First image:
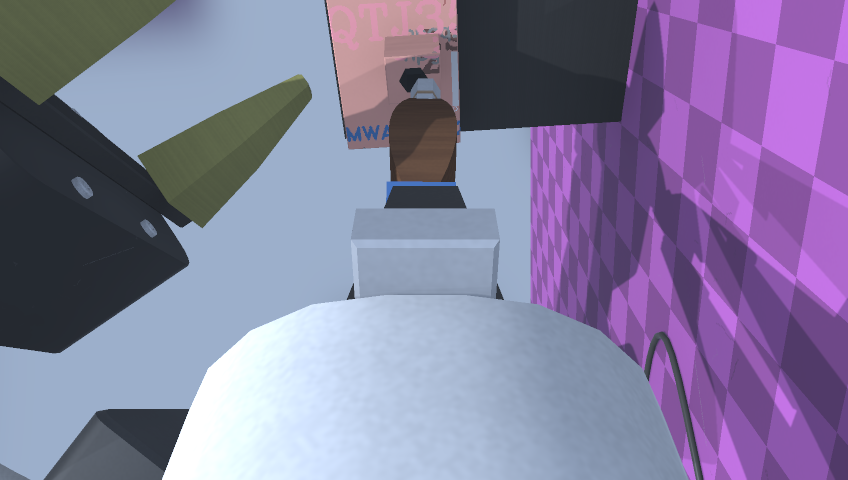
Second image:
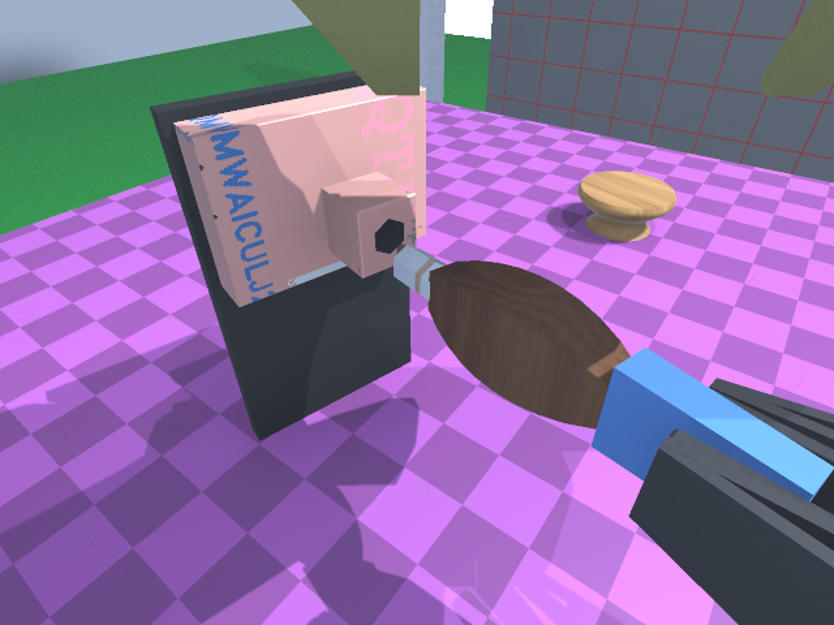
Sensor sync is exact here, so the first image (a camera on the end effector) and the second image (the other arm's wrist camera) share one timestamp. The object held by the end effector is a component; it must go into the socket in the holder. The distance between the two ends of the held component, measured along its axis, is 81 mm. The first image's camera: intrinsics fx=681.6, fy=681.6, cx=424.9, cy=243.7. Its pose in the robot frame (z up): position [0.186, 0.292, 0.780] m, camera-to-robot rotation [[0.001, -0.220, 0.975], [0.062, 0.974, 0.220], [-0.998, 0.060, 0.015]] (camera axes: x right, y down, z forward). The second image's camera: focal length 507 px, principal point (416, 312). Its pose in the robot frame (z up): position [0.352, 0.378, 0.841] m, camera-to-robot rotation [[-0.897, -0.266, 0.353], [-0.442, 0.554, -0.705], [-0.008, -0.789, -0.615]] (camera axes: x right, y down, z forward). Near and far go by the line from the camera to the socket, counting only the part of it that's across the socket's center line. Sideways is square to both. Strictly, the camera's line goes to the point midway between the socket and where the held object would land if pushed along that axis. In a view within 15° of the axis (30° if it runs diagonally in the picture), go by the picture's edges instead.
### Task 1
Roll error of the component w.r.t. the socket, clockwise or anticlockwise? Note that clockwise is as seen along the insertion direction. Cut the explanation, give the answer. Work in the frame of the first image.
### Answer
clockwise
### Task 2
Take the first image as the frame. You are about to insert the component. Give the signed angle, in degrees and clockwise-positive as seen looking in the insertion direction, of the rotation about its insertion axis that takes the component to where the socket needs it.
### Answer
-3°
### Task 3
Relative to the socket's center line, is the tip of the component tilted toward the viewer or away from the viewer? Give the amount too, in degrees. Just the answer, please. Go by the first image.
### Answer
0°
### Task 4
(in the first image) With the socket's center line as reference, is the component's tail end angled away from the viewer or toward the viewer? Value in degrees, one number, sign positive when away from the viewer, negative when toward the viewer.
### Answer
0
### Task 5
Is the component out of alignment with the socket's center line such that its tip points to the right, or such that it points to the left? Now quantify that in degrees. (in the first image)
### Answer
3° right
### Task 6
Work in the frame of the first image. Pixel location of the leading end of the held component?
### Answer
(425, 89)
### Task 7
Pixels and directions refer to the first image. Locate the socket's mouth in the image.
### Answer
(413, 80)
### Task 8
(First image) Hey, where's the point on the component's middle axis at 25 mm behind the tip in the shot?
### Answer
(423, 131)
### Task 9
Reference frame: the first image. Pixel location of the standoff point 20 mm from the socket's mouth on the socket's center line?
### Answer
(414, 111)
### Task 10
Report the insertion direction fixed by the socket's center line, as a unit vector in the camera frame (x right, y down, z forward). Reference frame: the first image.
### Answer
[-0.03, -0.63, 0.77]
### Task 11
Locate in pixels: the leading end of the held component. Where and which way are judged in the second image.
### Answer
(406, 262)
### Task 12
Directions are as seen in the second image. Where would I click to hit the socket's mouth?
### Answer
(389, 236)
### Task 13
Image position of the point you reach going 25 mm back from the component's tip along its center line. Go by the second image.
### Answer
(482, 311)
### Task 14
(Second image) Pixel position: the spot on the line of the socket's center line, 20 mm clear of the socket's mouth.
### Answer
(445, 274)
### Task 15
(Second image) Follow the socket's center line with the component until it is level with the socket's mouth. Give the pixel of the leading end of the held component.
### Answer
(389, 250)
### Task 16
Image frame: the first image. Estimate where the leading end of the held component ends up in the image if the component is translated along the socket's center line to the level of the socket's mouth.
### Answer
(425, 79)
